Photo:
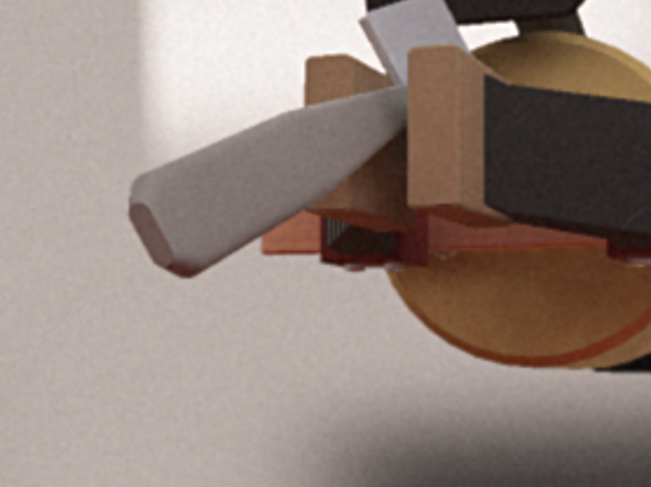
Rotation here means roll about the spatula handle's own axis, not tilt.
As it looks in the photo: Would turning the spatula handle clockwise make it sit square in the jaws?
Yes

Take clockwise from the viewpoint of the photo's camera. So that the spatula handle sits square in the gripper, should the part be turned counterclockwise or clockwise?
Clockwise

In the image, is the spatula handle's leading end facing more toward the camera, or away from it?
Toward

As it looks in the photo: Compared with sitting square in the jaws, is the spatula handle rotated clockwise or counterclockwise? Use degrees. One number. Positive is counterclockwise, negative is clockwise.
24
